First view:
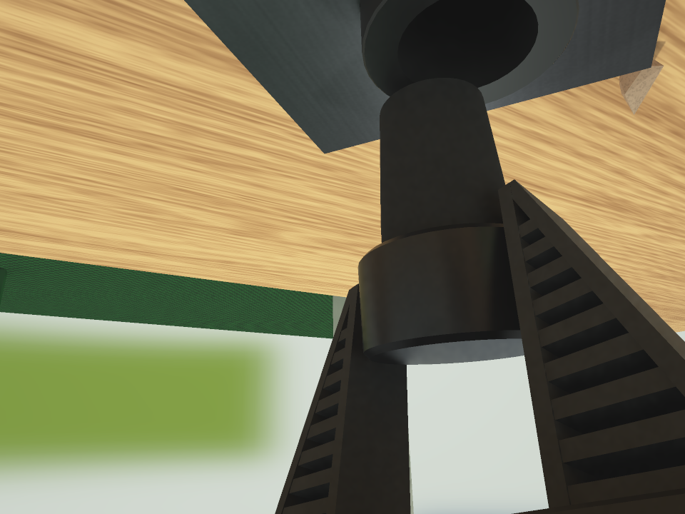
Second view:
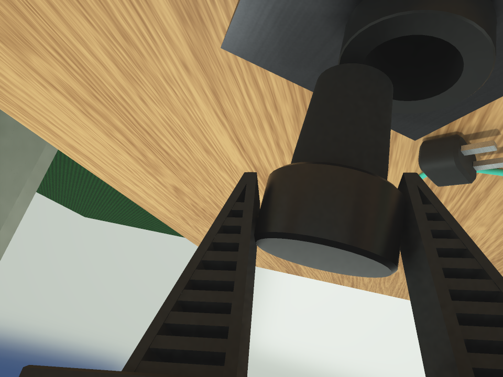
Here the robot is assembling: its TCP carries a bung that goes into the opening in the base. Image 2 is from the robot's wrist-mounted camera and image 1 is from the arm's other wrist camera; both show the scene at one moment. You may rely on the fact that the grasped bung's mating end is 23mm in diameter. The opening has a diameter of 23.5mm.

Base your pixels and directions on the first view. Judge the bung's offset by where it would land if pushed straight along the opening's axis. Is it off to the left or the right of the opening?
left
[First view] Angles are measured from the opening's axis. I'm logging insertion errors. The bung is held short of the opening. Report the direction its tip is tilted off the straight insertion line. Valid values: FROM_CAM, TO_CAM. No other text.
TO_CAM
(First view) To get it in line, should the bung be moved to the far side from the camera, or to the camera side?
To the camera side, 11.3 mm.
